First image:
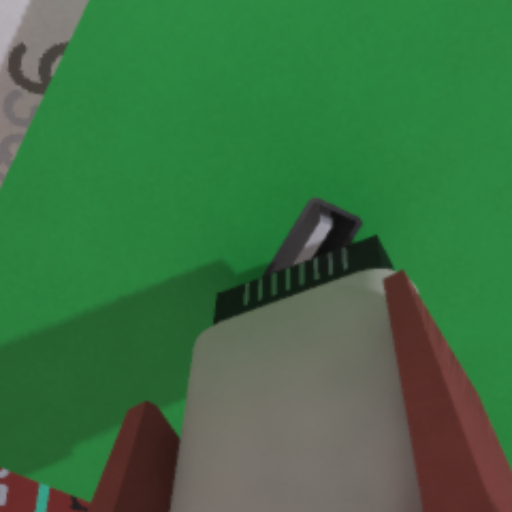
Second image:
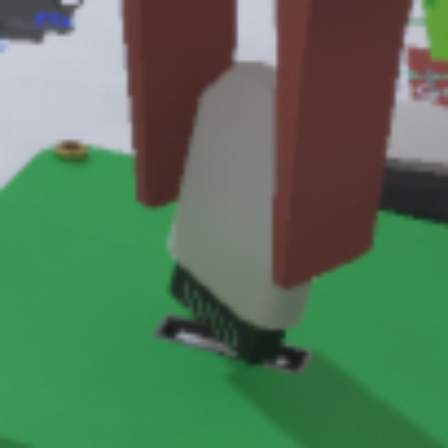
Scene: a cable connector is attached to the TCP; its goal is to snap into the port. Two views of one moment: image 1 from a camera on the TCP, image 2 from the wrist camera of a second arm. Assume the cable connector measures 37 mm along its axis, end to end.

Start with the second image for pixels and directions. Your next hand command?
Swing the cable connector's tail end 5.9° left, pivoting on its leading end. Turn it 36.8° counterclockwise, as seen from its tail end. Shift the cable connector 1.8 mm right and 0.9 mm to the near side. Then push it straight in.
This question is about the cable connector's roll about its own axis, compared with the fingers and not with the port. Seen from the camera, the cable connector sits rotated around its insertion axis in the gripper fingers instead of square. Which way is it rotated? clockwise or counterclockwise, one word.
clockwise
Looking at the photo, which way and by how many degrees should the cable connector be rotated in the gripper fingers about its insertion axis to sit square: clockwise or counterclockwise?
counterclockwise, 4.5°
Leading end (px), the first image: (304, 278)
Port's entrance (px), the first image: (293, 279)
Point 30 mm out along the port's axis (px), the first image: (291, 494)
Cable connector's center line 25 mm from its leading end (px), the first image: (308, 473)
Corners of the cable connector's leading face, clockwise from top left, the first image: (216, 292), (376, 233), (393, 264), (236, 321)
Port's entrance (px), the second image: (232, 343)
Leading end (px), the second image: (221, 327)
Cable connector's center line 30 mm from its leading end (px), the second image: (269, 136)
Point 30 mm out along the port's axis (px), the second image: (257, 154)
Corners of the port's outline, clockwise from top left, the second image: (169, 316), (308, 352), (297, 372), (156, 335)
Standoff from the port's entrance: 2.0 mm
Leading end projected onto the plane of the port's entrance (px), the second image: (219, 338)
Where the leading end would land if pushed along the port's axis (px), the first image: (304, 268)
